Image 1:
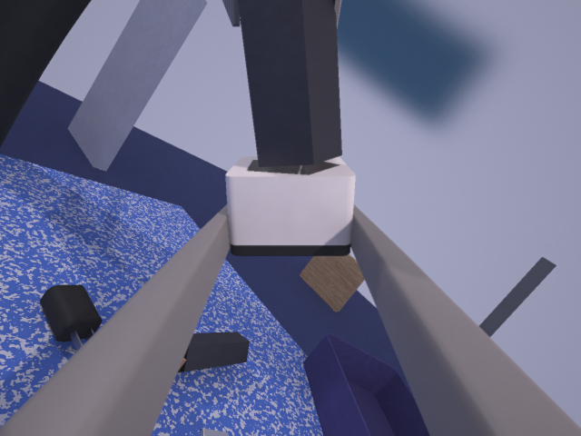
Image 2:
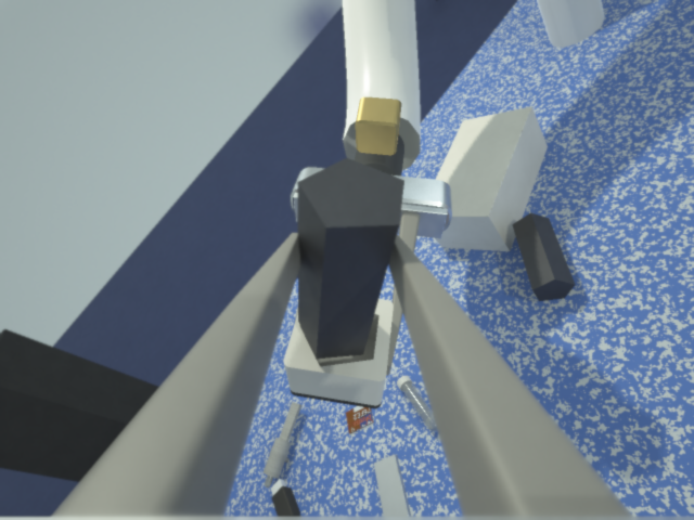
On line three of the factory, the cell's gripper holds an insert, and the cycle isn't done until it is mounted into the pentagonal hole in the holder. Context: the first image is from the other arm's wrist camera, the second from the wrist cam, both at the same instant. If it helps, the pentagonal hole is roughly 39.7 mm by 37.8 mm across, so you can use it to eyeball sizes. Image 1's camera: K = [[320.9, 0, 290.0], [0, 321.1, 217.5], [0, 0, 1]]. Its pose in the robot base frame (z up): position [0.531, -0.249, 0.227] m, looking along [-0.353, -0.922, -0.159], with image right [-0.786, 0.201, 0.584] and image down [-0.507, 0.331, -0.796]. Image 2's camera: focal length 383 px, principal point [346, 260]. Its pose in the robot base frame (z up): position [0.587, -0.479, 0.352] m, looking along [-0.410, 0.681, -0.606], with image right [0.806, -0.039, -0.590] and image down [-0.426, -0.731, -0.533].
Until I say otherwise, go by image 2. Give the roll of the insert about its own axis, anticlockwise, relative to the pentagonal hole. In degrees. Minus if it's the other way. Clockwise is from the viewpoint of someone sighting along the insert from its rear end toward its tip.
0

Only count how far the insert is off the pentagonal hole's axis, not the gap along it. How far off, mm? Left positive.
2.8 mm

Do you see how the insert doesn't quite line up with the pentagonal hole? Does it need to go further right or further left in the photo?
It needs to go further right.

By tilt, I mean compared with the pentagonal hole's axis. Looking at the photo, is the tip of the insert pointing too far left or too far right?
It's pointing too far left.

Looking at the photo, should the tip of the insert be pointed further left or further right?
It should be pointed further right.

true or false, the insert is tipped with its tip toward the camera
false
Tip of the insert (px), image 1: [297, 159]
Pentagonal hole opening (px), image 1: [290, 164]
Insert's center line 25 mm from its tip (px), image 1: [291, 94]
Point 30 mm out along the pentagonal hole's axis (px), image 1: [290, 86]
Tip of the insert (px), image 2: [335, 328]
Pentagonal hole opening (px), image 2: [341, 331]
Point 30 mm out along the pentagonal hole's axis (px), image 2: [341, 292]
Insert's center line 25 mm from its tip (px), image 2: [340, 298]
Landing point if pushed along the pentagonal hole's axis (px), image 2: [335, 330]
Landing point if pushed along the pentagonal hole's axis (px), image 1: [297, 164]

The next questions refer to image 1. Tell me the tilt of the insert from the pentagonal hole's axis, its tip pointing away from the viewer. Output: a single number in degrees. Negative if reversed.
-1
